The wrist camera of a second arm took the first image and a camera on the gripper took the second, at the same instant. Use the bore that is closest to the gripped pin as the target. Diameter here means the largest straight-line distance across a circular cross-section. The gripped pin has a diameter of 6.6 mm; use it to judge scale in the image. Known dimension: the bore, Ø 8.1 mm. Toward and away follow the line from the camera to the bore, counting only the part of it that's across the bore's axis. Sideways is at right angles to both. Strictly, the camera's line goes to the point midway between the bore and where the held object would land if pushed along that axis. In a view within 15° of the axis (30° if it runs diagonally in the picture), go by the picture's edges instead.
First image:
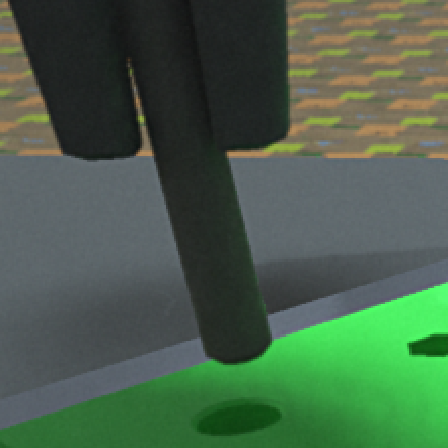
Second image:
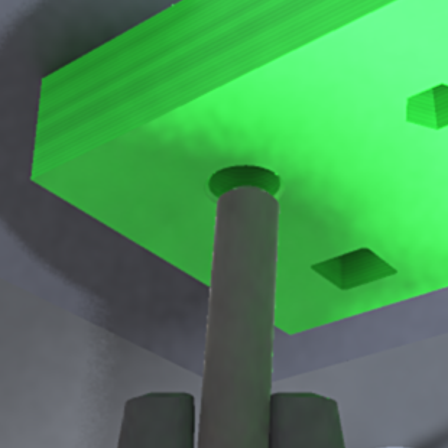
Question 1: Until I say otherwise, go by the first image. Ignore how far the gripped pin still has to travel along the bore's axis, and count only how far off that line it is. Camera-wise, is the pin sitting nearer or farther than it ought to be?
farther
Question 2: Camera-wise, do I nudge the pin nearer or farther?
nearer
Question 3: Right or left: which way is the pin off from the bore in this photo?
It's off to the right.
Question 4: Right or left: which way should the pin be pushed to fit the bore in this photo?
It should be pushed to the left.
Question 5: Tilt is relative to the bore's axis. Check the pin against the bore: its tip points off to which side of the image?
Right
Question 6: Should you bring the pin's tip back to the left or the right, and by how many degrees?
The left, 3°
